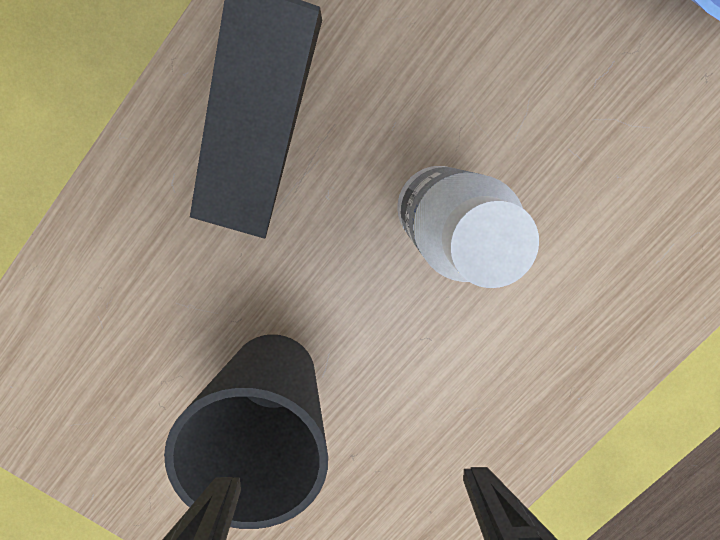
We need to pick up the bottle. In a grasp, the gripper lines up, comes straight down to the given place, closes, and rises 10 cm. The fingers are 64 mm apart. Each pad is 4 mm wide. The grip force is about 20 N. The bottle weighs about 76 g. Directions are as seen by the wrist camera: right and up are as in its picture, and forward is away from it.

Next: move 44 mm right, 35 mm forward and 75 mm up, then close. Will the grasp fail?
No.

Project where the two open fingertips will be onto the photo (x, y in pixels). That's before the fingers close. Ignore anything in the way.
(387, 230) and (564, 226)
